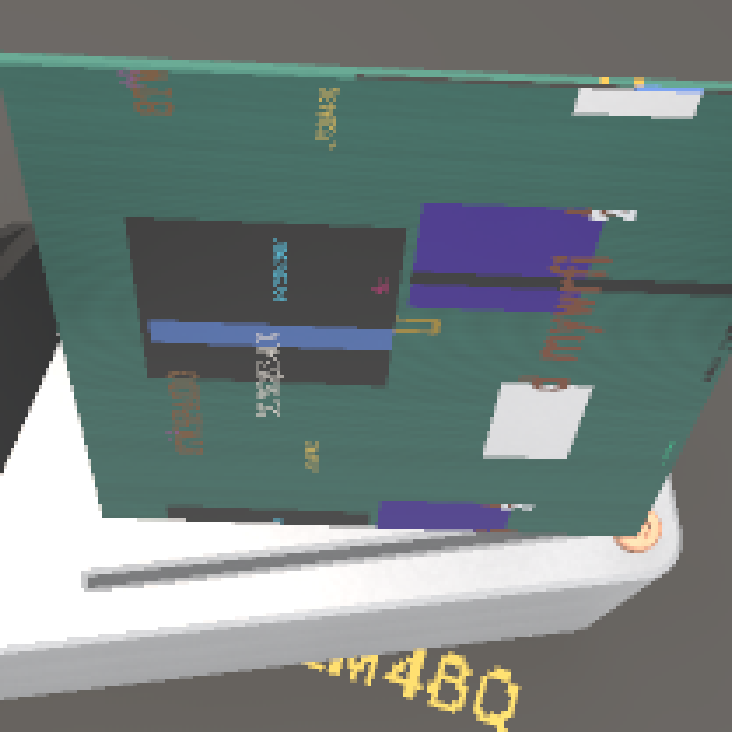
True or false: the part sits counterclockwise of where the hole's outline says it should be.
False.

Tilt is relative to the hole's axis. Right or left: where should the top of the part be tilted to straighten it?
right

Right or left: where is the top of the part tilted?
left

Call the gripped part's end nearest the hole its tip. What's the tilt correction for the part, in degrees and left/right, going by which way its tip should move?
5.1° left

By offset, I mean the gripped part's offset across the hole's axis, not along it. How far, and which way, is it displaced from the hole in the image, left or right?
1.2 mm right

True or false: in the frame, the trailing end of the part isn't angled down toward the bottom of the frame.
True
